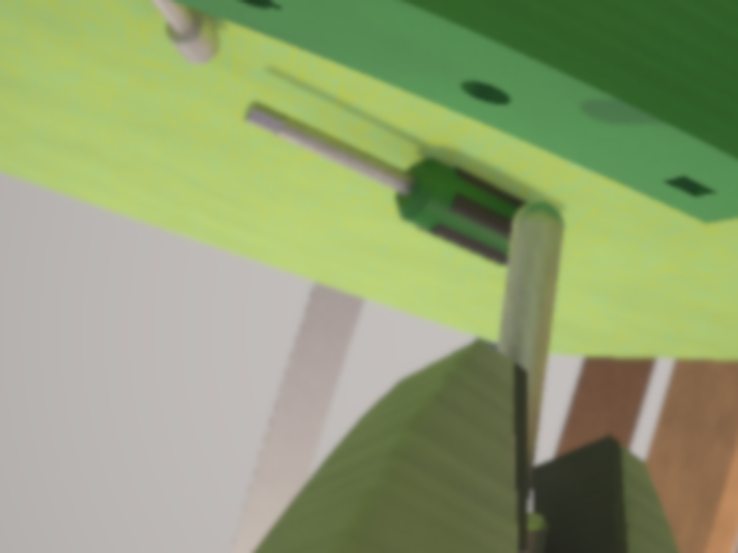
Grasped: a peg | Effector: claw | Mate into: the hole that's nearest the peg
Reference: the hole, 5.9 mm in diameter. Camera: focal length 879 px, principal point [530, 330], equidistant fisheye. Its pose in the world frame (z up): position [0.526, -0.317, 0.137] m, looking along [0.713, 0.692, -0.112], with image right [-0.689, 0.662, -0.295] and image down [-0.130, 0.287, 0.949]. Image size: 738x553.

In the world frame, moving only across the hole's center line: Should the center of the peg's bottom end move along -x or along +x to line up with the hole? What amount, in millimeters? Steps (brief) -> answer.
Move right ≈ -9.6 mm, along [-0.63, 0.77, 0.00]
Move to the far side ≈ -0.5 mm, along [0.77, 0.63, 0.00]
x: -9.6 × -0.63 + -0.5 × 0.77 = 5.7 mm
Final answer: 5.7 mm +x
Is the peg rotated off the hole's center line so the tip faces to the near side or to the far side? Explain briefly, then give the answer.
If it were straight, the peg would be seen about 75° from end-on
It's seen about 81° from end-on
Its rear end leans 81 - 75 = 6° to the far side, so its tip points to the near side
Final answer: Near side
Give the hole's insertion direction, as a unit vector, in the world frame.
[0.00, 0.00, -1.00]
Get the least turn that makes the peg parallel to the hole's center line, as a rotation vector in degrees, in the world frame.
[11, 3, 0]
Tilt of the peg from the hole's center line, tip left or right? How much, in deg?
10° left
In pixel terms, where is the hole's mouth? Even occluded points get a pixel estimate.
[485, 93]
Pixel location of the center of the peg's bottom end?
[542, 201]
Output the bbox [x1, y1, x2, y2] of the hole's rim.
[460, 80, 511, 104]
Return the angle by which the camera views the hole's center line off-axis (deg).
70
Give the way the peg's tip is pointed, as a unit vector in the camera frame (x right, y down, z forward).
[0.13, -0.99, 0.01]
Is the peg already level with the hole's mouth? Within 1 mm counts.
No
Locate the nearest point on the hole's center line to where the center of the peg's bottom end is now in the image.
[457, 173]
